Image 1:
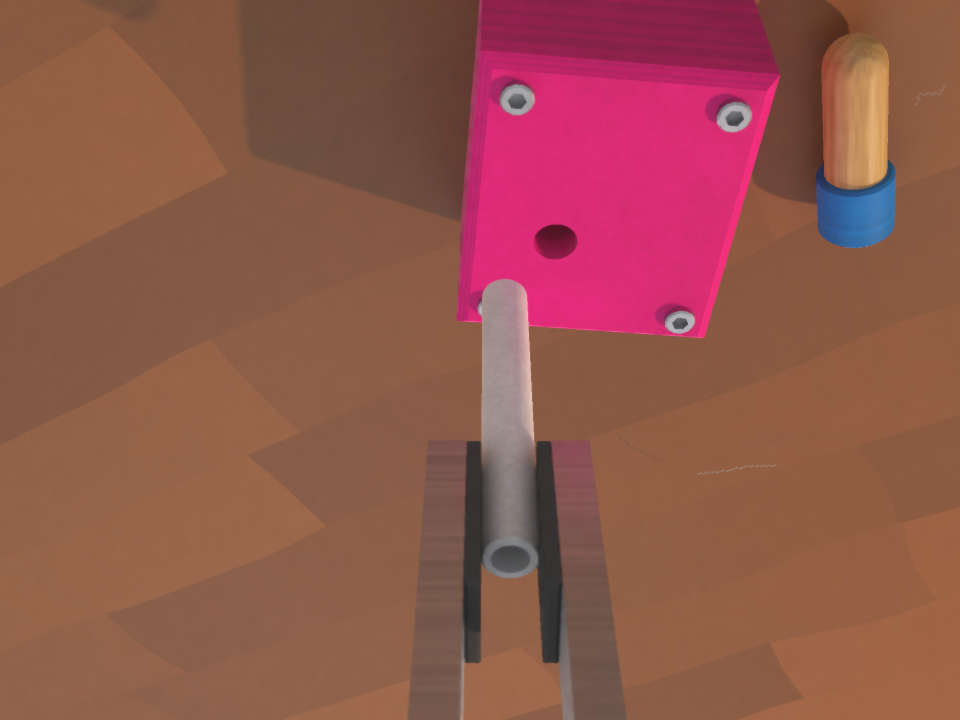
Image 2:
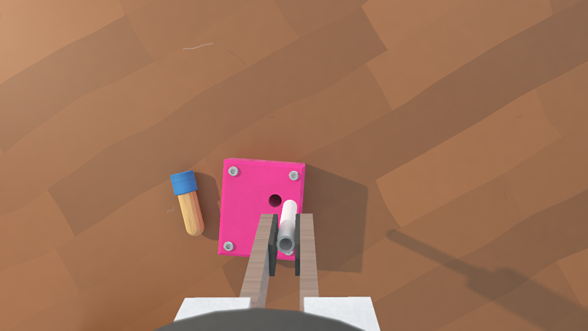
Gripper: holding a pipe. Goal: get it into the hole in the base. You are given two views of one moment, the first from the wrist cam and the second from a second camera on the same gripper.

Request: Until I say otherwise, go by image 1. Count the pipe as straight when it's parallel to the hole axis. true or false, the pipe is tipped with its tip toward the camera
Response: false
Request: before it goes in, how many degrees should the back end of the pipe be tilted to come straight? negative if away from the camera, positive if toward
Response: -6°
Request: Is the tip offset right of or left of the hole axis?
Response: left
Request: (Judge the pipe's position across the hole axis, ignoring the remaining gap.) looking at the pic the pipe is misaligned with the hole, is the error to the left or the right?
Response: to the left
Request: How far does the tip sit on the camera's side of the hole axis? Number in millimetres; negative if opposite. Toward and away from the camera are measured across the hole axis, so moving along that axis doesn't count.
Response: 1.2
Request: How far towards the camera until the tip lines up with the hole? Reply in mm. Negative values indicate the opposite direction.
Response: -1.2
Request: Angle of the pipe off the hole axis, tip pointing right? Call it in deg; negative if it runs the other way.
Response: -1
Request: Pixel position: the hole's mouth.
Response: (555, 242)
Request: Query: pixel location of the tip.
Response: (504, 297)
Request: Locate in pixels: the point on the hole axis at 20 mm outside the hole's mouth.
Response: (560, 329)
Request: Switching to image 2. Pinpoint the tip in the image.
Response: (290, 206)
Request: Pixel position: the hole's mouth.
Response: (275, 200)
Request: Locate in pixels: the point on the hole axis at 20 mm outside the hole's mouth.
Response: (272, 207)
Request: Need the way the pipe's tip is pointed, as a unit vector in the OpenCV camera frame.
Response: [0.02, -0.15, 0.99]
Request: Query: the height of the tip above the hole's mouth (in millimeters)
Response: 14.2 mm
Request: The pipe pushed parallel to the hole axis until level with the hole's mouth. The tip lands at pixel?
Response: (290, 202)
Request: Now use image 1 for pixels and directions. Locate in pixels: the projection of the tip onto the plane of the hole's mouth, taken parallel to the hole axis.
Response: (504, 237)
